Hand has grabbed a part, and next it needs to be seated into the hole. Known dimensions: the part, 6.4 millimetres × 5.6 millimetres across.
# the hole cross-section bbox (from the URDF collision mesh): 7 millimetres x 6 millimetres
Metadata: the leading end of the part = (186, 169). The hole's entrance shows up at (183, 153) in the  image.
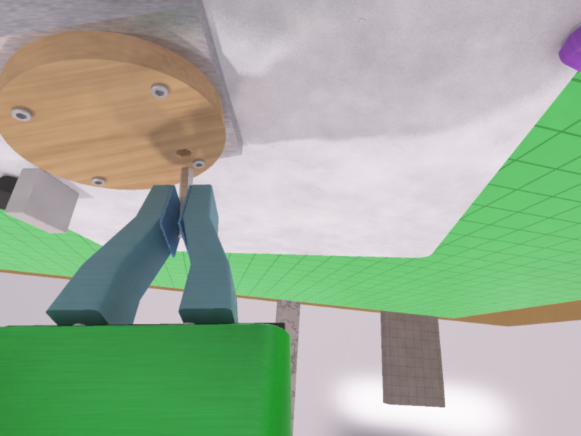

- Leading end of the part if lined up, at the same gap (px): (184, 161)
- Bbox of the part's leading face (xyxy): [180, 166, 193, 172]
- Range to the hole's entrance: 18.0 cm
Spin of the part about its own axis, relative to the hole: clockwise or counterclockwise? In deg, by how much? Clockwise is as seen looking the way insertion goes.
Can't tell exactly from this view: probably between 28.0 deg clockwise and 3.0 deg counterclockwise. I'd look again from closer, or from another side.
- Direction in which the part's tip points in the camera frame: [-0.08, -0.91, 0.40]
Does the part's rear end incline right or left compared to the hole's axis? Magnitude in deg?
Left, 5.4 deg
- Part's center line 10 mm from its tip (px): (186, 187)
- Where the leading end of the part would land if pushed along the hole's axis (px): (186, 162)
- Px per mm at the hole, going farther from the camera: 1.2
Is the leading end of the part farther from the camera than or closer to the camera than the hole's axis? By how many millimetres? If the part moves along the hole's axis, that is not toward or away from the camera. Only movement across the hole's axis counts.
Farther, 7.2 mm
